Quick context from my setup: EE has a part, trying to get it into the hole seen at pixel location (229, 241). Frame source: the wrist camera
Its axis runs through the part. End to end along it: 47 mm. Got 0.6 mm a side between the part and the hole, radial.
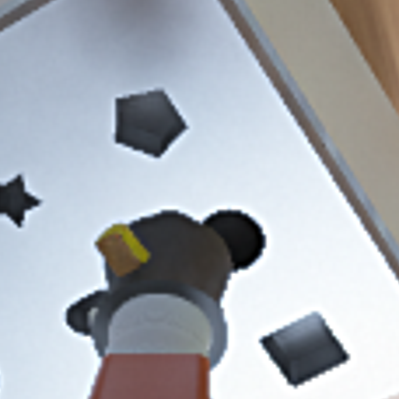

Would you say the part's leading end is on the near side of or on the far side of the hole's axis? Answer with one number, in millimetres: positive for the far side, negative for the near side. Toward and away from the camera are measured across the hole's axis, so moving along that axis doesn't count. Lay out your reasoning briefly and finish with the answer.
Leading end at (171, 234), hole at (229, 241)
Gap along the axis ≈ 19.1 mm
Pushed straight in, it lands at (179, 172)
Its miss has a component of 64.4 px to the near side
Scale that way ≈ 6.08 px/mm
Offset = 64.4 / 6.08 = 10.6 mm
So: -10.6
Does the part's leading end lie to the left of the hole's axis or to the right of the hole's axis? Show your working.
Leading end at (171, 234), hole at (229, 241)
Gap along the axis ≈ 19.1 mm
Pushed straight in, it lands at (179, 172)
Its miss has a component of 56.0 px left
Scale that way ≈ 6.82 px/mm
Offset = 56.0 / 6.82 = 8.2 mm
So: Left
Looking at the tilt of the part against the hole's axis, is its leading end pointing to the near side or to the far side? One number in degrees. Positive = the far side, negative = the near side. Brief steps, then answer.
Leading end at (171, 234)
20 mm back along its center line: (161, 327)
If it were straight, that would be at (160, 313)
The difference has a component of 14.8 px to the far side
At about 7.16 px/mm, that's 14.8 / 7.16 = 2.1 mm
Its back end leans asin(2.1 / 20) = 6° that way, so its leading end points to the near side
So: -6
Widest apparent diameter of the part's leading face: 58 px
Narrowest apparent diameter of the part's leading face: 48 px
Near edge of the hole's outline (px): (232, 211)
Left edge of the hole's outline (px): (196, 238)
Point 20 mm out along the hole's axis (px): (226, 311)
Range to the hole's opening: 19.8 cm
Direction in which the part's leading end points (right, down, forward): [0.00, -0.54, 0.84]
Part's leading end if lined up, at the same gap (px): (226, 307)
